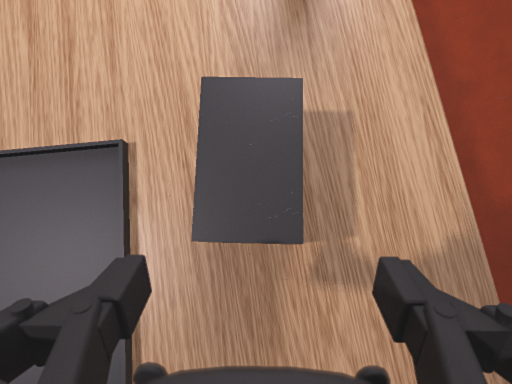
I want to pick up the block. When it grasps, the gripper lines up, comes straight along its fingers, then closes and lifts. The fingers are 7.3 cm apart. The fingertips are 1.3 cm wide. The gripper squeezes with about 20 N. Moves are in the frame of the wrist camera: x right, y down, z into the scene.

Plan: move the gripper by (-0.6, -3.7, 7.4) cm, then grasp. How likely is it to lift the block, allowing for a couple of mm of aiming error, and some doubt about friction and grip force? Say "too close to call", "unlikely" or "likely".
likely
